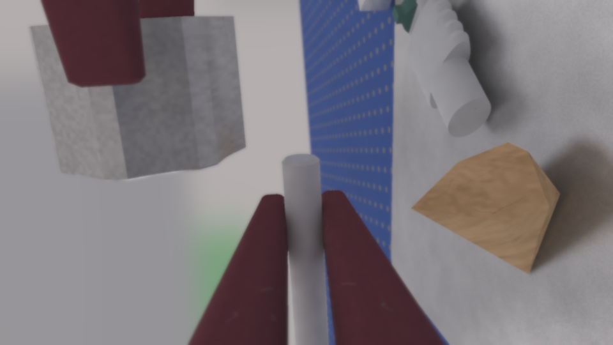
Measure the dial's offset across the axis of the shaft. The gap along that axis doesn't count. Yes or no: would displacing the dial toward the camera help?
Yes

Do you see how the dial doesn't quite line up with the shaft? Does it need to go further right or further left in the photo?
It needs to go further right.
